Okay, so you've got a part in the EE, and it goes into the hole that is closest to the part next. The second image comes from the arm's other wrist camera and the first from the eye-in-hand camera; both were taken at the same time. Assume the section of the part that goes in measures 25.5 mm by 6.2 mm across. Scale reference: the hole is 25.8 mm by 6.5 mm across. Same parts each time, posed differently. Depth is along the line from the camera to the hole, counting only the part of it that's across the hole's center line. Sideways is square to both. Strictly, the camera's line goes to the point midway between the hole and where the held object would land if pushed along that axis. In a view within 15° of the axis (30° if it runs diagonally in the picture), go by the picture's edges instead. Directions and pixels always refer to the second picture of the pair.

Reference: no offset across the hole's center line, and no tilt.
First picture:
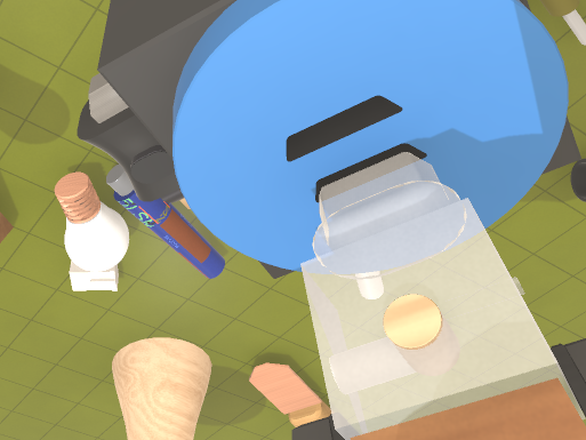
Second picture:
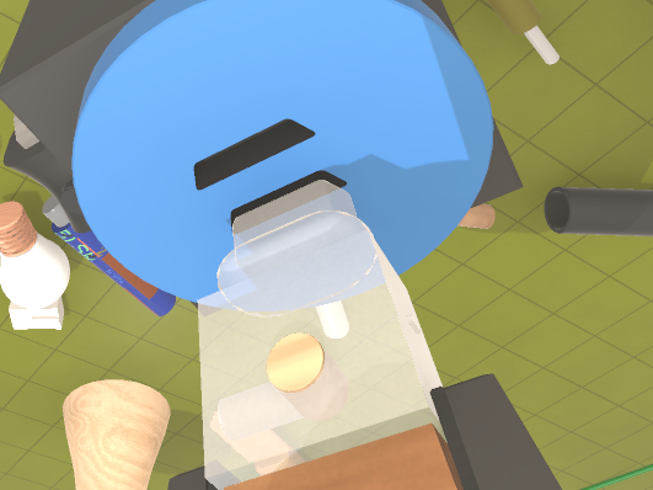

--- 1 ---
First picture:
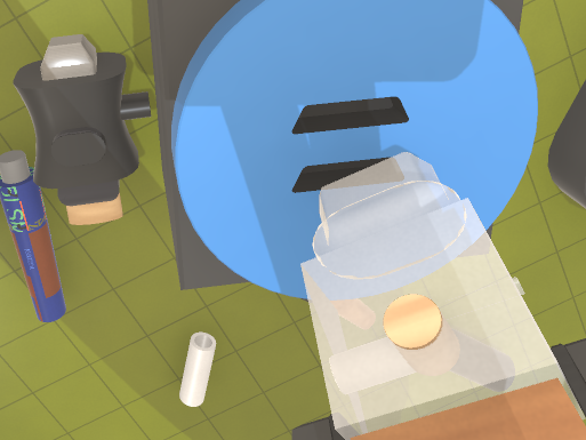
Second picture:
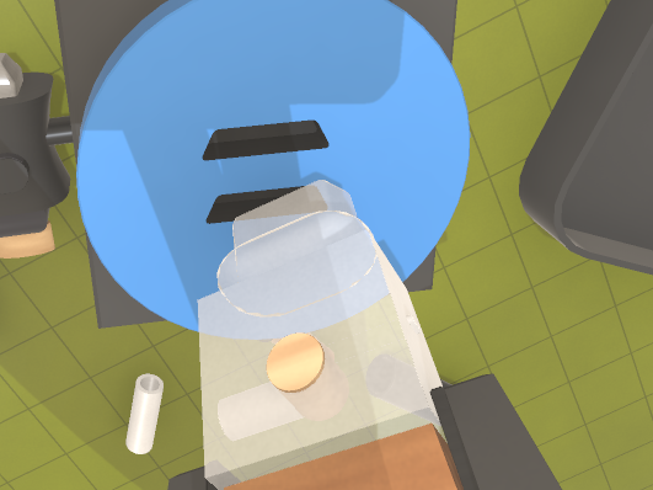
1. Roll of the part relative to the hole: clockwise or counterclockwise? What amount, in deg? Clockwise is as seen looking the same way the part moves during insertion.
counterclockwise, 29°

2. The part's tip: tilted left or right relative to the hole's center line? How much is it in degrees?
right, 11°
